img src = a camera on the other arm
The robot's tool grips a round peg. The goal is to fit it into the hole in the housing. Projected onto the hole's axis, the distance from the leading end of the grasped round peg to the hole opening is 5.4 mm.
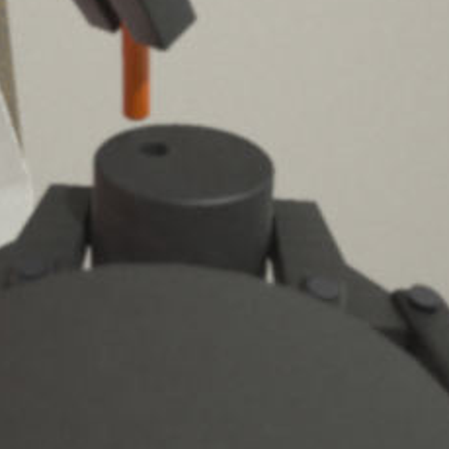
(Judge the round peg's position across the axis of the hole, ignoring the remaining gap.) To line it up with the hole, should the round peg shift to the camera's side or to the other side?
the camera's side
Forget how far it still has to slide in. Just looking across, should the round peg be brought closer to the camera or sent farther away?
closer
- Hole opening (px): [154, 149]
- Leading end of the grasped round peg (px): [136, 116]
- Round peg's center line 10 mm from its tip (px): [135, 68]
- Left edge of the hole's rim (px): [138, 148]
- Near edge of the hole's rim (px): [154, 156]
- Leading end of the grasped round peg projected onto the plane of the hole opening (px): [135, 142]
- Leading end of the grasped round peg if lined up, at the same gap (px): [155, 122]
